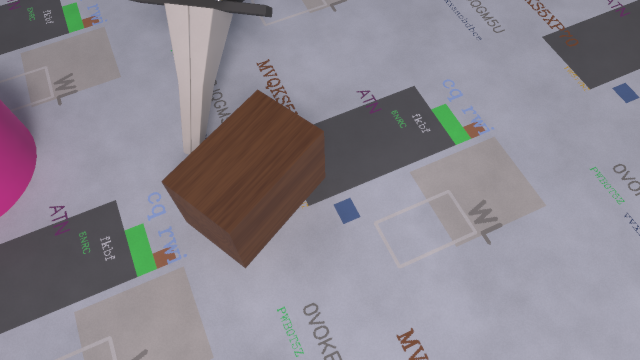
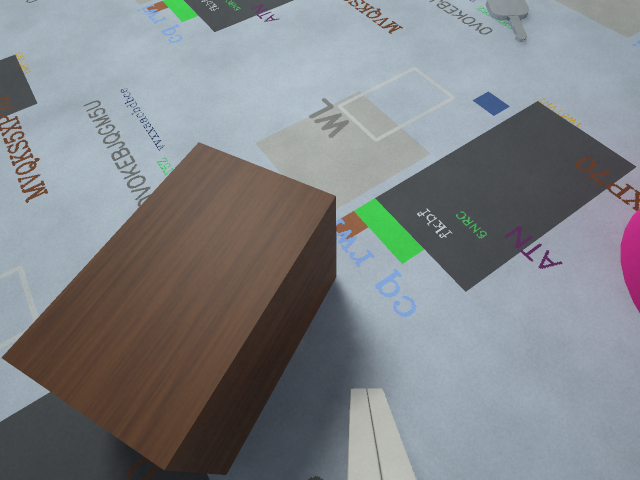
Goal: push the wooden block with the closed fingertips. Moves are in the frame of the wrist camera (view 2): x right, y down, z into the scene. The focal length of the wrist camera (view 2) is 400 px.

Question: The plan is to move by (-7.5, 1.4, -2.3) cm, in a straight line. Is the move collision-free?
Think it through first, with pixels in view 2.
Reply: Path of the gripper's tip: (366, 396) to (106, 479)
Height above the table: 0.5 cm to 2.0 cm
After 3.6 cm, a finger hits the wooden block at (242, 423).
Answer: No
